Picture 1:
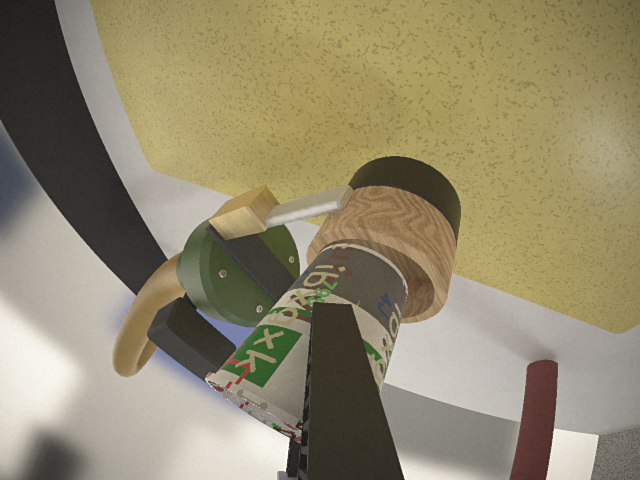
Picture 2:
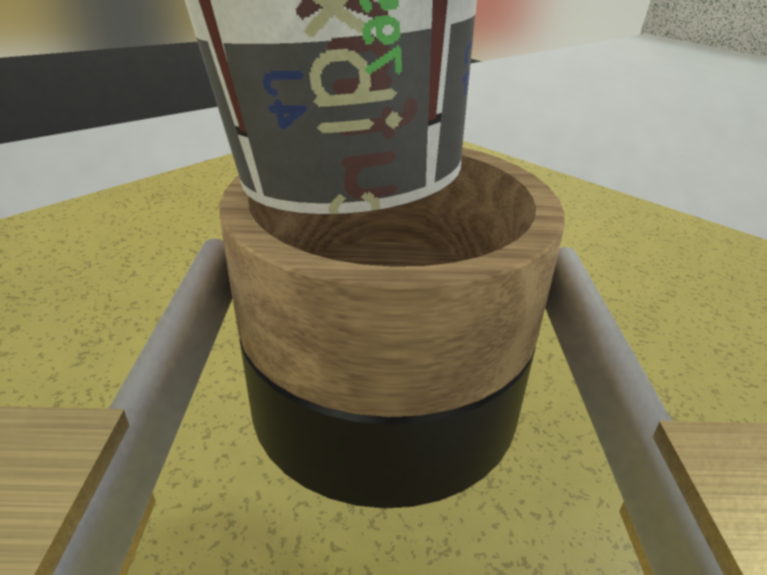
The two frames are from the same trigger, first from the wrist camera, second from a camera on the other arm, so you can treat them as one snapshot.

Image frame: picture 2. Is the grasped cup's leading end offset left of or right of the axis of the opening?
left
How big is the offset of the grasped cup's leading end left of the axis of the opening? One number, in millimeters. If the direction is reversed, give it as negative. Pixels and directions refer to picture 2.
7.1
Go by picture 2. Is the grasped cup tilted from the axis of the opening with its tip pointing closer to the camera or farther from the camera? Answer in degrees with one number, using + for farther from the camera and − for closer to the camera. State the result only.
-2
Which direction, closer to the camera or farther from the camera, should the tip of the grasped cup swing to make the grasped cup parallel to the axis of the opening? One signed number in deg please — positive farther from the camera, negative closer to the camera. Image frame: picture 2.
2
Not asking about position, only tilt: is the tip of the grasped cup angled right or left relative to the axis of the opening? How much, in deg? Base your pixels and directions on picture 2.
right, 5 degrees
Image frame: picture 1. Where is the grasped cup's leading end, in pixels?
[359, 281]
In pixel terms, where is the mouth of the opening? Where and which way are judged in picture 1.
[373, 284]
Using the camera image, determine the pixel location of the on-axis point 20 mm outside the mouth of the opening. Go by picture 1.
[354, 327]
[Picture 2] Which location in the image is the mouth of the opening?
[392, 192]
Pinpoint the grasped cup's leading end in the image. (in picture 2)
[351, 168]
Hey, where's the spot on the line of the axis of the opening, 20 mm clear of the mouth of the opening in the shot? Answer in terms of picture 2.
[396, 74]
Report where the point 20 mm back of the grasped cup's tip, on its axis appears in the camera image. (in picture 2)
[338, 41]
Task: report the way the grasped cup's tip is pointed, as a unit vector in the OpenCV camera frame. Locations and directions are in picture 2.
[0.07, 0.85, 0.53]
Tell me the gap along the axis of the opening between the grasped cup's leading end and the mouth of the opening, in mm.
4.6 mm
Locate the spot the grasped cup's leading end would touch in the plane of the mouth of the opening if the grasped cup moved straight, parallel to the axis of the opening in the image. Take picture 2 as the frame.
[351, 193]
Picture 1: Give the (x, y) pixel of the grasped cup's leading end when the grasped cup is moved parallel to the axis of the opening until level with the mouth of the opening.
[364, 272]
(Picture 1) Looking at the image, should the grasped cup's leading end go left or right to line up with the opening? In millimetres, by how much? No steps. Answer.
right, 5.0 mm
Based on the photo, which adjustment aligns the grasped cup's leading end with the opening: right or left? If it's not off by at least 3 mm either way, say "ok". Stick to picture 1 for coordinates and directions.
right
